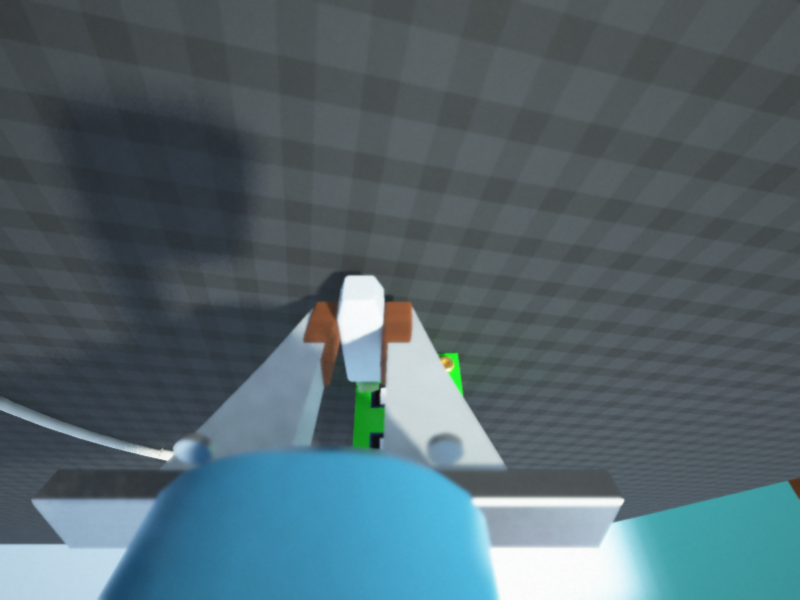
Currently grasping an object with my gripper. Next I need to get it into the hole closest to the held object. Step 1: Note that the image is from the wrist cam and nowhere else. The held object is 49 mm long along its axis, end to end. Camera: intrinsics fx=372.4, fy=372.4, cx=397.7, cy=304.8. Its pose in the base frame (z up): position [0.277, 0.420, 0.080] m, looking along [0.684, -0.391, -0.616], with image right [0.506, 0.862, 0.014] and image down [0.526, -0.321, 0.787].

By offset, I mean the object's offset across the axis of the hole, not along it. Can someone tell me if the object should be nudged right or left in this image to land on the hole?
It should be nudged right.

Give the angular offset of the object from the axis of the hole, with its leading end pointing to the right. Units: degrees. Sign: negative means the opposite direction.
-5

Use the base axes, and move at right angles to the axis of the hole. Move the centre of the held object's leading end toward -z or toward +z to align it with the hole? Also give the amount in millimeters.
1 mm +z

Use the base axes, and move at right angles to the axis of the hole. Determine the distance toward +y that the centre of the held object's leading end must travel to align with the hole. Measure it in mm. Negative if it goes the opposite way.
+4

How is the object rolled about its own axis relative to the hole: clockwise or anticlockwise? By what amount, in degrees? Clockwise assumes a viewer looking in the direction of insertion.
1° clockwise

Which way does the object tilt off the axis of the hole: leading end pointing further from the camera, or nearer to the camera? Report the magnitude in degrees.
4° nearer

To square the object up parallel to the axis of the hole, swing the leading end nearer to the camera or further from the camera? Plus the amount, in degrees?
4° further

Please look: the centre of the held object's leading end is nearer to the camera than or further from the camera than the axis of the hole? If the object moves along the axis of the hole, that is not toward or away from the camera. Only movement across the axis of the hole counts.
Further

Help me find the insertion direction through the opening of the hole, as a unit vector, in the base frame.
[0.89, -0.45, 0.00]

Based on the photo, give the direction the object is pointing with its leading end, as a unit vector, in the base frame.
[0.86, -0.51, 0.09]
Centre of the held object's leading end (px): (369, 382)
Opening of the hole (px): (383, 394)
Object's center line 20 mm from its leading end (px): (365, 350)
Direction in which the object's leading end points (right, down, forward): [0.00, 0.68, 0.73]
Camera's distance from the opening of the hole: 14.8 cm
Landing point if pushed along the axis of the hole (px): (372, 393)
